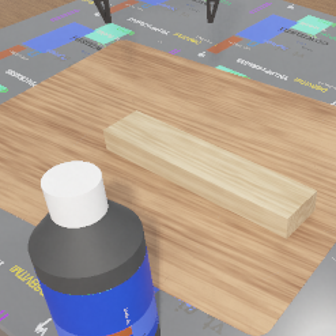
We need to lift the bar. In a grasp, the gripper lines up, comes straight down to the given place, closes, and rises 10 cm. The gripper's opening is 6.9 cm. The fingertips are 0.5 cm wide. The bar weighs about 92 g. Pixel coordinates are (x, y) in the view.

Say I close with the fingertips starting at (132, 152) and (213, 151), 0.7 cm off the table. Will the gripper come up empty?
Yes
